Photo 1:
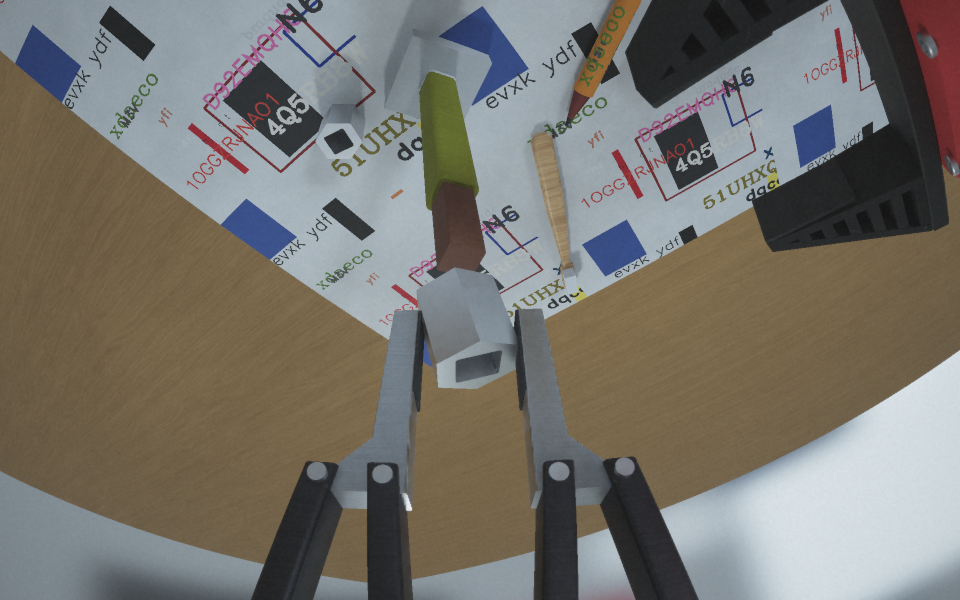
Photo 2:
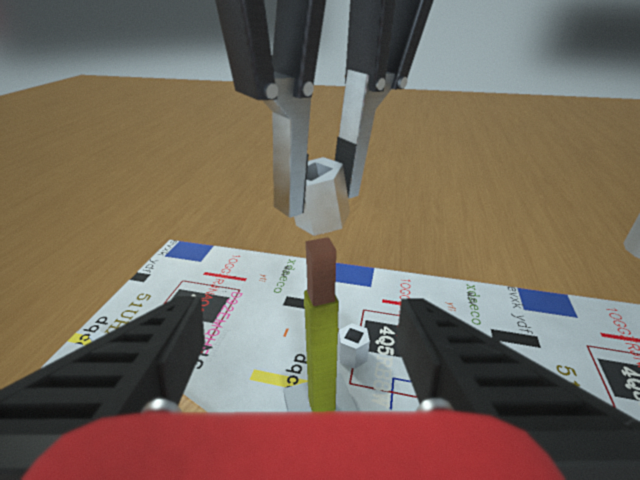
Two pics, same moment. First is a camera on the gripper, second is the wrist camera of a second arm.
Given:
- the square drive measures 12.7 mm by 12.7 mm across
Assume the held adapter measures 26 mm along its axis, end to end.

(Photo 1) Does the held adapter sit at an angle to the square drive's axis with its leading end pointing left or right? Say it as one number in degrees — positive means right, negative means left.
-8.9
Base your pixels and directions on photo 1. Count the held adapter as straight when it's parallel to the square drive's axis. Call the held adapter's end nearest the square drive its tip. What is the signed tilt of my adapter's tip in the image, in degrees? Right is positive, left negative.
-8.9°
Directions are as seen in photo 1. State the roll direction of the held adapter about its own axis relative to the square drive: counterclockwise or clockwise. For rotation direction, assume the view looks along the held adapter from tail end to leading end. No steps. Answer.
Counterclockwise
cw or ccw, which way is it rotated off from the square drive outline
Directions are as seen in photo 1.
ccw
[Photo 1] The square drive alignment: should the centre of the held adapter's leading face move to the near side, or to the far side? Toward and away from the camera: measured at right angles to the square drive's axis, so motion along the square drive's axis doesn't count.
Near side
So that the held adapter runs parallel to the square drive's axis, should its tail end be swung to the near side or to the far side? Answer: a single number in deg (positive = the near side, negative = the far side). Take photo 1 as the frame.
5.0
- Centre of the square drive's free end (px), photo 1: [461, 260]
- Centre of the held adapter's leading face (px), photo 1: [454, 295]
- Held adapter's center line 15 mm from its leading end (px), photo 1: [467, 335]
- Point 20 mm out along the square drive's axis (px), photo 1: [467, 307]
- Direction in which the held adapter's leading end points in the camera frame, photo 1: [-0.28, -0.76, 0.58]
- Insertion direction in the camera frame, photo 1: [-0.13, -0.74, 0.66]
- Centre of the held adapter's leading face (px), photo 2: [323, 219]
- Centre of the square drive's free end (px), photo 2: [320, 246]
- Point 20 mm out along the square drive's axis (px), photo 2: [320, 211]
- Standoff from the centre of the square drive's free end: 13.4 mm
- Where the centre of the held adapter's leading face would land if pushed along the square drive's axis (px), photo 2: [323, 241]
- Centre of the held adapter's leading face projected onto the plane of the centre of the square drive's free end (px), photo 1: [450, 265]
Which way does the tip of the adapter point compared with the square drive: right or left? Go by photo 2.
Right
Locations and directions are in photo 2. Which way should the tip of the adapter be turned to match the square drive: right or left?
Left
